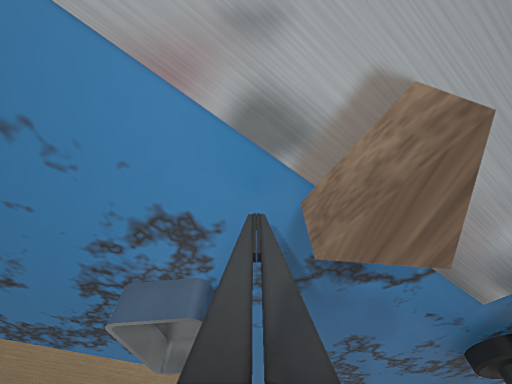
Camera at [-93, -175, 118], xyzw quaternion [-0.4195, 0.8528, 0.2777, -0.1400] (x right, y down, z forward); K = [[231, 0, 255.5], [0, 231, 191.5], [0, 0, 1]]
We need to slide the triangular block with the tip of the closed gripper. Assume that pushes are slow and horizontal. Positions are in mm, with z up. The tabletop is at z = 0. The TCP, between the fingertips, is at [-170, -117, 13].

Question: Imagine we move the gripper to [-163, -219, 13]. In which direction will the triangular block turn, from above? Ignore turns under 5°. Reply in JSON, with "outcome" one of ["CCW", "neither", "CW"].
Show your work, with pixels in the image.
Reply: The push goes from [256, 218] to [430, 104].
In the image, it goes mostly right.
The center of mass is at [387, 197]. Projected to the push's height, it's at [379, 187].
The push's line passes above the center of mass.
Pushing right, above the center of mass, turns it clockwise.
Answer: {"outcome": "CW"}
